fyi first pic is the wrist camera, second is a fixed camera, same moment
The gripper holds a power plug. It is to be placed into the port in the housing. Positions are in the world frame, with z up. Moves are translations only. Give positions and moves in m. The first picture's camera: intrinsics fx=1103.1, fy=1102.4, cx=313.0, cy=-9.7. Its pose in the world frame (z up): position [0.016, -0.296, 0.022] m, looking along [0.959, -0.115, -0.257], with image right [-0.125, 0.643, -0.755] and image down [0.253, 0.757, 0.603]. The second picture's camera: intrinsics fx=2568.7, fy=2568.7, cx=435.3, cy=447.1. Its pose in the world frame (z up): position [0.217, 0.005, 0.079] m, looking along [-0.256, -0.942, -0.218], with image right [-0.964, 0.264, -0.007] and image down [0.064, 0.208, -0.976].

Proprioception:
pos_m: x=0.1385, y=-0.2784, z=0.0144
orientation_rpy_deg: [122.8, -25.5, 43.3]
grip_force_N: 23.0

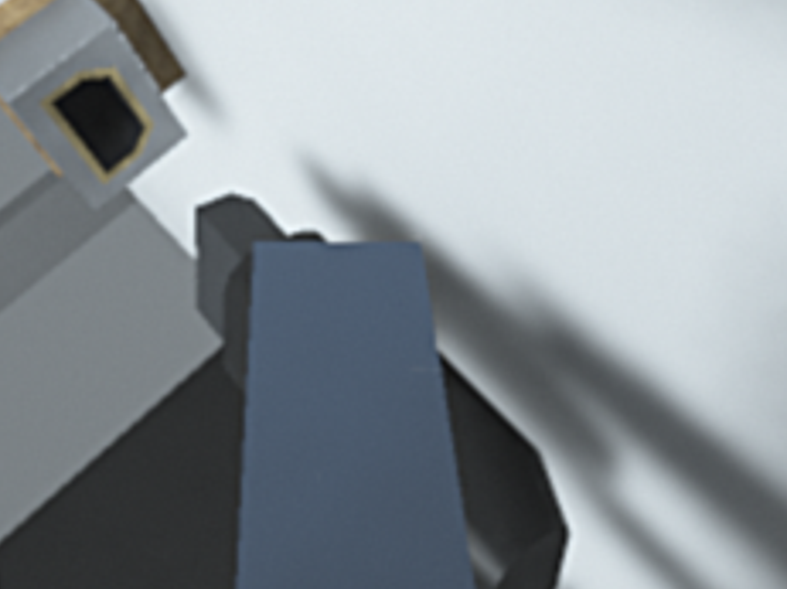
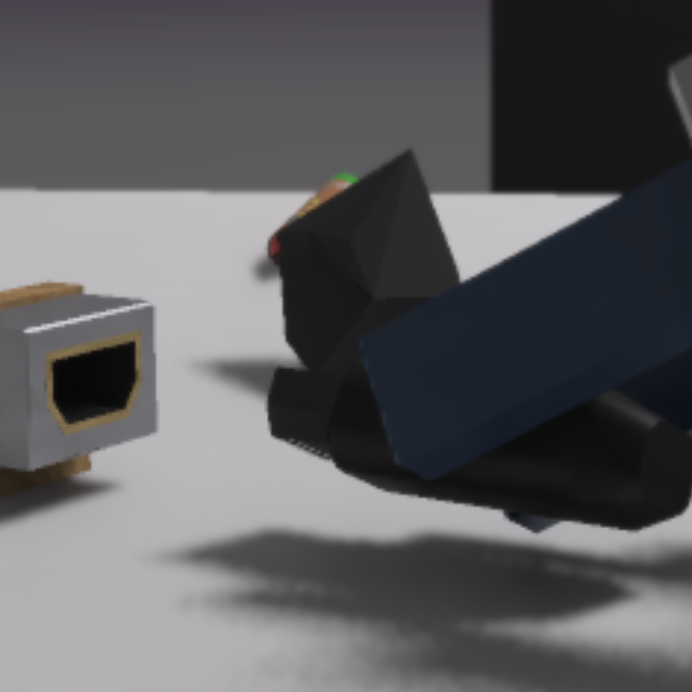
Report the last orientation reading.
[122.8, -25.5, 43.3]

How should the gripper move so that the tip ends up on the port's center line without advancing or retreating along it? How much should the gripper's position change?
x=0.0000, y=0.0000, z=0.0008

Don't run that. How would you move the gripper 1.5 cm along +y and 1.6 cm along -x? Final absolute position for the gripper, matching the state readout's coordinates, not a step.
x=0.1225, y=-0.2634, z=0.0144
